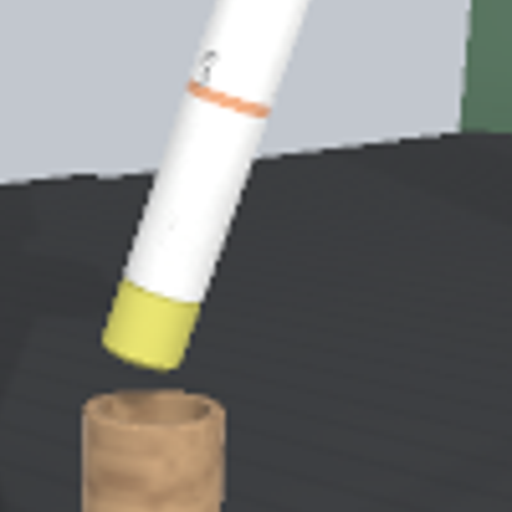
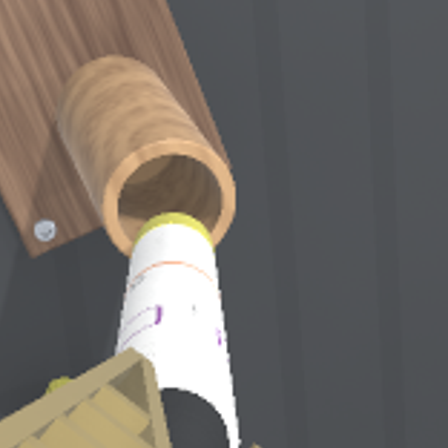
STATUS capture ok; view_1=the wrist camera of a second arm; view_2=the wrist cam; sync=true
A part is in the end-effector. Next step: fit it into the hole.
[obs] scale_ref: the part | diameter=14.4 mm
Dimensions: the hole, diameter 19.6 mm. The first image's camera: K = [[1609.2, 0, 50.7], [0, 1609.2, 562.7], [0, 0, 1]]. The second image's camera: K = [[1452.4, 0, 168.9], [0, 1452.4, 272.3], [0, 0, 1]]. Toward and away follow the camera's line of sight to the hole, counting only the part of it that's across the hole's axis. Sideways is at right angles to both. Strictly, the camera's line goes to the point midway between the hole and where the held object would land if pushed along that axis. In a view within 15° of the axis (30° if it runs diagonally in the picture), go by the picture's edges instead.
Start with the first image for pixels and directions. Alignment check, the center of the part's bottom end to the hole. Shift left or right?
Right
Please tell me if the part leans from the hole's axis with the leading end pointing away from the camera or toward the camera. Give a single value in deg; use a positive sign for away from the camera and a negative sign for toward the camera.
1
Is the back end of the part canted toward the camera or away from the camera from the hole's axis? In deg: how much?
Toward, 1°
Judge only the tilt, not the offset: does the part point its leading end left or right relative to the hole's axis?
Left
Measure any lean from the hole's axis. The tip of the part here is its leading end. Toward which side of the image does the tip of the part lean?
Left
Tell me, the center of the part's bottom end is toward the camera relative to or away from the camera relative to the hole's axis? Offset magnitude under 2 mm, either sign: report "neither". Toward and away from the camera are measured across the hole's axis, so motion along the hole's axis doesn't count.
Away
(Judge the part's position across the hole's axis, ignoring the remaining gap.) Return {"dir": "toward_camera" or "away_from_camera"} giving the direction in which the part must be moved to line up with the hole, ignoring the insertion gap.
{"dir": "toward_camera"}
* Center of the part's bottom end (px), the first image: (139, 356)
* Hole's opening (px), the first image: (154, 408)
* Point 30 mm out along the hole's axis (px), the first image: (159, 235)
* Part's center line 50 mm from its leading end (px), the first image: (236, 75)
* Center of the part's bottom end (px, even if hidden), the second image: (173, 251)
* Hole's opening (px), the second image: (170, 205)
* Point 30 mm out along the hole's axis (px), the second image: (209, 270)
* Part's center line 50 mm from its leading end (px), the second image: (172, 316)
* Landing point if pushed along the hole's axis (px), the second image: (163, 235)
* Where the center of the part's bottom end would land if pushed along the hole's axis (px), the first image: (138, 400)
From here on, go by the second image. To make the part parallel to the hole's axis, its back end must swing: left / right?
Right
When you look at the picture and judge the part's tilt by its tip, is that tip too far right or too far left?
The tip is too far right.
